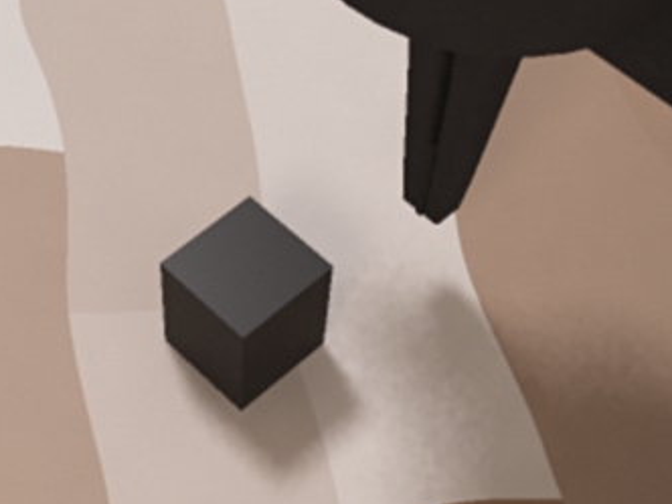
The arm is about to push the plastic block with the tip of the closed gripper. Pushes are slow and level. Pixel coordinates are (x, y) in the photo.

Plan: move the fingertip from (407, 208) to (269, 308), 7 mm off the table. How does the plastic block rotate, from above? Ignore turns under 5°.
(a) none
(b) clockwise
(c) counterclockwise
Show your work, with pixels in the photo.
In the photo, it goes mostly left.
The center of mass is at (245, 304). Projected to the push's height, it's at (244, 327).
The push's line passes through the center of mass.
Pushing left, through the center of mass, slides it with almost no turn.
Answer: a
